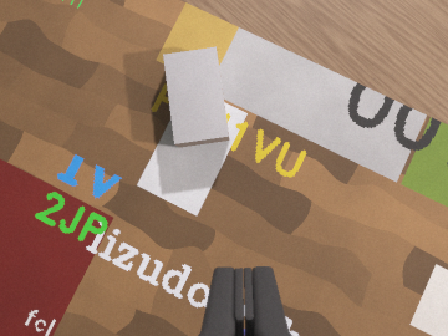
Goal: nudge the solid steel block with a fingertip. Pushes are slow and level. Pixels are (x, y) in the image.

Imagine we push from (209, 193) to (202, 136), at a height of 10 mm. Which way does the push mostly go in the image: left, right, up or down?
up

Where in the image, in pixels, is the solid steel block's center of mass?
(197, 98)

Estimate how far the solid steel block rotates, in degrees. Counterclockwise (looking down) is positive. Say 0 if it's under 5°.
0
